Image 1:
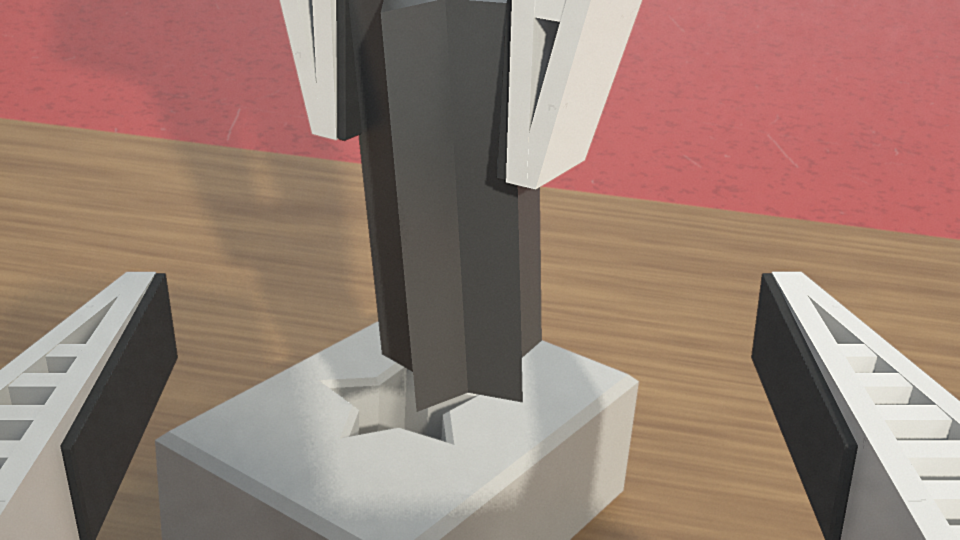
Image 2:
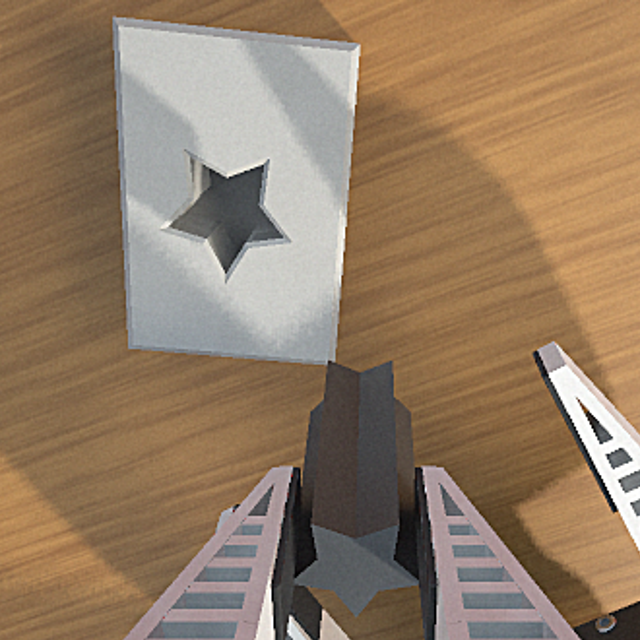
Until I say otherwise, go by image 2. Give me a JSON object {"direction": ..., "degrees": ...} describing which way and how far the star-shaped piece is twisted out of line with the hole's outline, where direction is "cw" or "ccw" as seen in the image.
{"direction": "ccw", "degrees": 5}

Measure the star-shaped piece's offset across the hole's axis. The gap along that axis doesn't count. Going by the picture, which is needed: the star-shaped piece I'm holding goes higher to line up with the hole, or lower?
higher

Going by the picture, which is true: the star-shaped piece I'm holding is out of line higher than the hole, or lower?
lower

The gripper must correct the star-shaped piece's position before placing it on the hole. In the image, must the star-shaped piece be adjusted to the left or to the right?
To the left

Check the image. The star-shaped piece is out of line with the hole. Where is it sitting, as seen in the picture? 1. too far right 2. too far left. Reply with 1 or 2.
1

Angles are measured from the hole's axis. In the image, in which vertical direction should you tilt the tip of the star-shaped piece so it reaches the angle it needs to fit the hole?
Down
